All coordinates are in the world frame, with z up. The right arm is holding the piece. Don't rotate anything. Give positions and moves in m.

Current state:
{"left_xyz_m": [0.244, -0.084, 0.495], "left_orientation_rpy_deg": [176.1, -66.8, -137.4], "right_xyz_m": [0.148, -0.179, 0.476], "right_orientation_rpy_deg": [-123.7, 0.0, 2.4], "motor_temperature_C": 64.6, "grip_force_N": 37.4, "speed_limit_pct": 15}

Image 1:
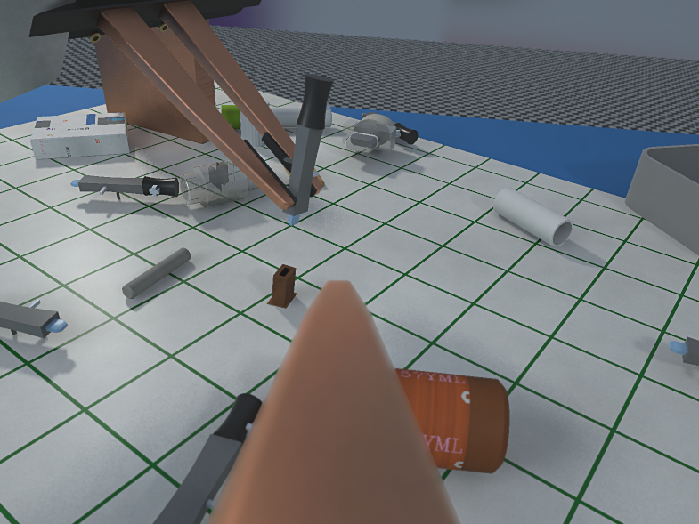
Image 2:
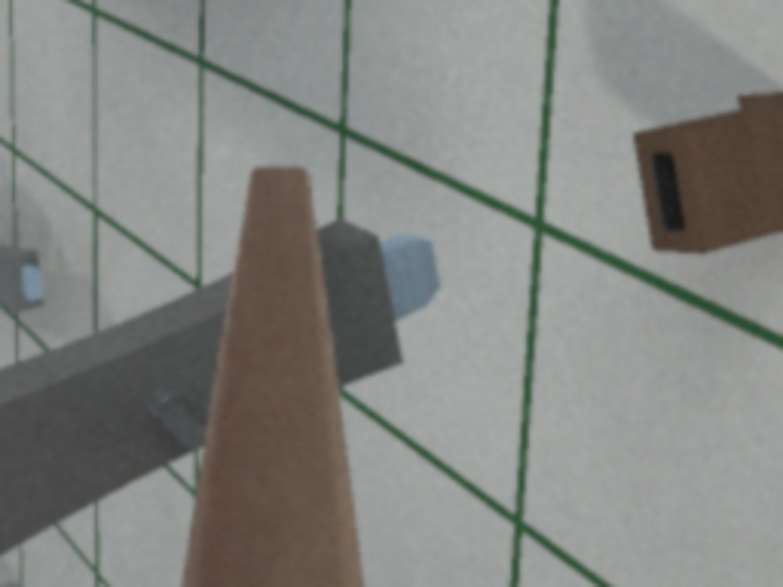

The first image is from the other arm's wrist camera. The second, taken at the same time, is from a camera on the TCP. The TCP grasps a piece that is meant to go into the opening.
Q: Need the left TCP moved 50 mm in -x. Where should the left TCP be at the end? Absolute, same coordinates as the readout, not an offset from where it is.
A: [0.194, -0.084, 0.495]
